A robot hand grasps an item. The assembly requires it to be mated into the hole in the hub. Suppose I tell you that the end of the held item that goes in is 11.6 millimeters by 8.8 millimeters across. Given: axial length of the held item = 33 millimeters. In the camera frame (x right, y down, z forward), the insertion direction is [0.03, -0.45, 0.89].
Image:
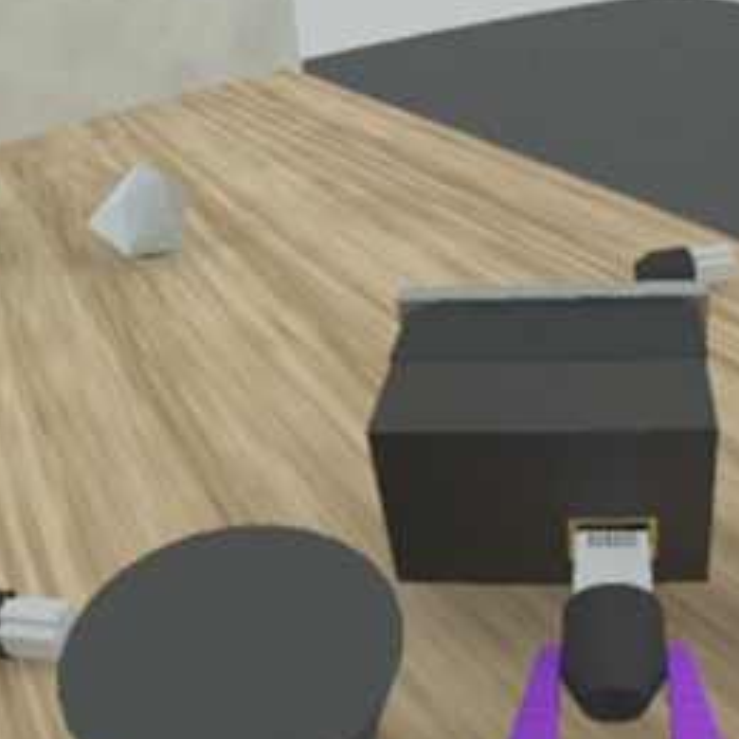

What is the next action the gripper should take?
It's lined up and straight, so guide it straight in.
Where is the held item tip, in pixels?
(612, 545)
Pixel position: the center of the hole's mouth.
(612, 539)
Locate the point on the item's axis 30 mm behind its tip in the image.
(613, 689)
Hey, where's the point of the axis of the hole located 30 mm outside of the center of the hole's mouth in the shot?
(614, 681)
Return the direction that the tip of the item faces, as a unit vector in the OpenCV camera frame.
[0.03, -0.45, 0.89]
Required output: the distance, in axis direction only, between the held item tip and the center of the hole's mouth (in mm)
1.4 mm
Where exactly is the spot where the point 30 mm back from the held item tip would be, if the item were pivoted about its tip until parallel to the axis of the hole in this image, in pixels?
(613, 689)
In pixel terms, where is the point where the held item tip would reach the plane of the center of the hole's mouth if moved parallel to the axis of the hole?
(612, 539)
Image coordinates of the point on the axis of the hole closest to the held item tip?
(612, 545)
